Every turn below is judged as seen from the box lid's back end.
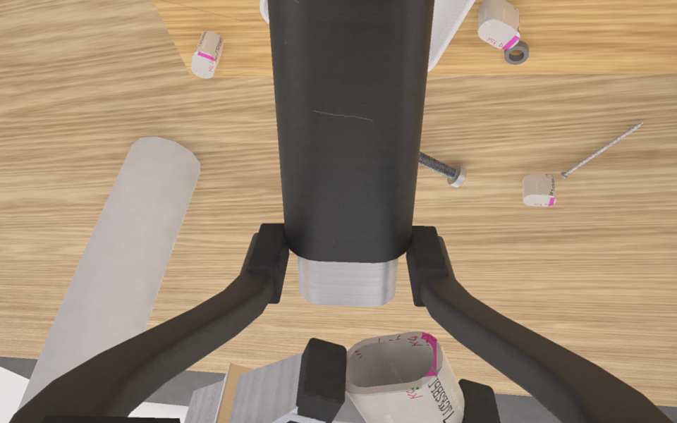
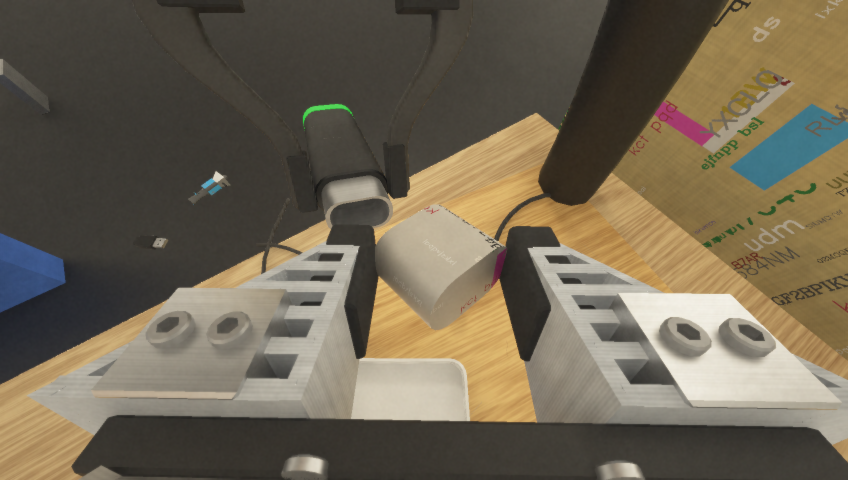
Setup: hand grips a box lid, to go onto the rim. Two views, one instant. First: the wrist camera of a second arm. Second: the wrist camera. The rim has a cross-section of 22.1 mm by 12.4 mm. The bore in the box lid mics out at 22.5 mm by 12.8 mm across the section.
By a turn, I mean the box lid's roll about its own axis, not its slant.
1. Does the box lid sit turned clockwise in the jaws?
No
